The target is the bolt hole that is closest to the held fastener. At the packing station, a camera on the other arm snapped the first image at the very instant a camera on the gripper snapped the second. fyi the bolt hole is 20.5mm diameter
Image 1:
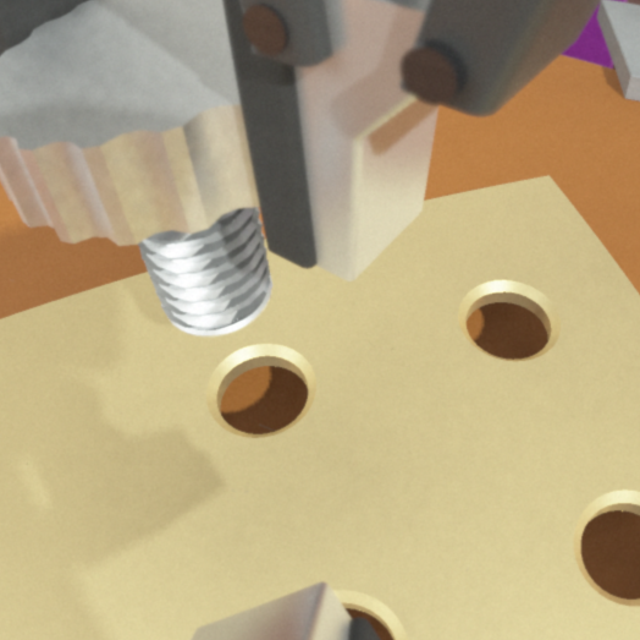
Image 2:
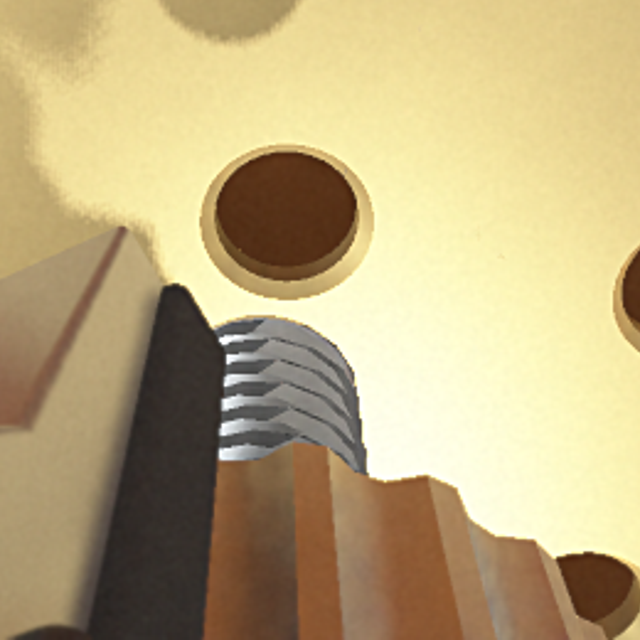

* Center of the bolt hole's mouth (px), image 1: (260, 388)
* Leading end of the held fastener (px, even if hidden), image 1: (218, 295)
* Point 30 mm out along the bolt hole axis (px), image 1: (234, 296)
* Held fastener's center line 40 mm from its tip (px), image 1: (163, 97)
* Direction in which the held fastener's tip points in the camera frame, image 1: [0.03, 0.56, 0.83]
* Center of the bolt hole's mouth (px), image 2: (286, 224)
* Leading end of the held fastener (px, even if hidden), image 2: (262, 391)
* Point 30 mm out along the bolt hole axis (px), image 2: (290, 359)
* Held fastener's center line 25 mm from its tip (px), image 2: (259, 600)
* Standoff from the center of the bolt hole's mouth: 33.4 mm
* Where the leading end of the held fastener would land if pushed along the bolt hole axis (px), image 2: (265, 233)
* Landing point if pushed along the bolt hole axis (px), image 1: (251, 399)

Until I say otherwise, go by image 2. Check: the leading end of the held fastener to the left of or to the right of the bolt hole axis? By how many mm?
Left, 2.9 mm

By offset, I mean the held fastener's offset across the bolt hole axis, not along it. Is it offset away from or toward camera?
Away
